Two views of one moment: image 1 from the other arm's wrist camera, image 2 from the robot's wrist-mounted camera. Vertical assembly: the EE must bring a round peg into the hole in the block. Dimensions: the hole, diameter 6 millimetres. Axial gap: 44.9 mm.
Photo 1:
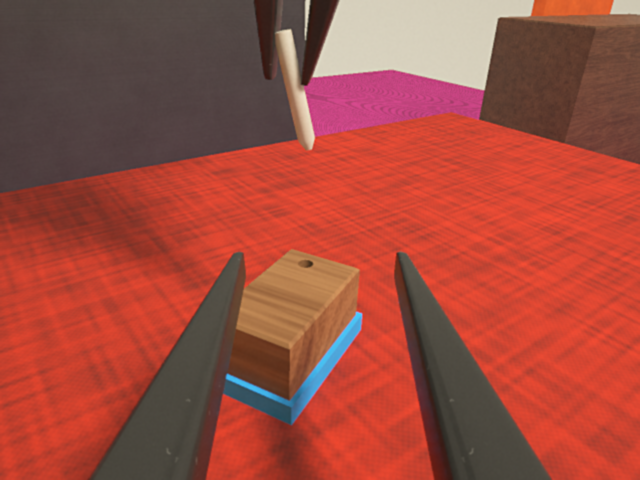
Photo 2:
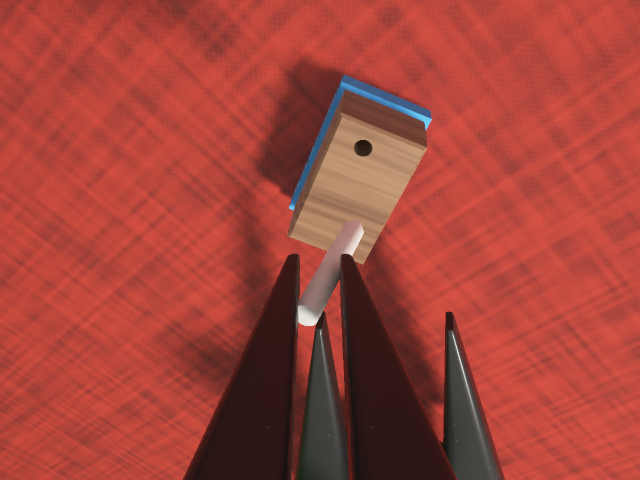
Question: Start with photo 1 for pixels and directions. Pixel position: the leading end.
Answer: [308, 149]
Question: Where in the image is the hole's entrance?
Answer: [305, 263]
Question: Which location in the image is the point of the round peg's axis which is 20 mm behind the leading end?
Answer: [295, 89]
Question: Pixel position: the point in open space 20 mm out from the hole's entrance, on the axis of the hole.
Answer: [306, 216]
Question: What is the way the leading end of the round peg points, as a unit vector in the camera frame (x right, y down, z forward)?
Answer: [0.21, 0.87, 0.45]
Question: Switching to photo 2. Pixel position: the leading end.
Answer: [356, 223]
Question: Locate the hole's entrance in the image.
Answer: [363, 148]
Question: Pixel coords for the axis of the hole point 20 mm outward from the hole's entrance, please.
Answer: [360, 177]
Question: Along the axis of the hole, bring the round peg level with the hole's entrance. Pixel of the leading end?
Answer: [363, 148]
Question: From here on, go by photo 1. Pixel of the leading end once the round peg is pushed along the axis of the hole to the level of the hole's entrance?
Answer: [305, 263]
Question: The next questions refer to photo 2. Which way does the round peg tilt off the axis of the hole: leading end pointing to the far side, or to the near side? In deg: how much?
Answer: 1 degree to the near side
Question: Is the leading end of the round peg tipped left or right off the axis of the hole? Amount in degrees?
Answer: 14 degrees right
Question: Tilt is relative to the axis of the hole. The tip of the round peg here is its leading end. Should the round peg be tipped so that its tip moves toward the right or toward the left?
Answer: Its tip should move toward the left.
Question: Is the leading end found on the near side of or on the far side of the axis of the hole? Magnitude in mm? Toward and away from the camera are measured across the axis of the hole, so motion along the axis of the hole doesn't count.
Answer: 0.0 mm
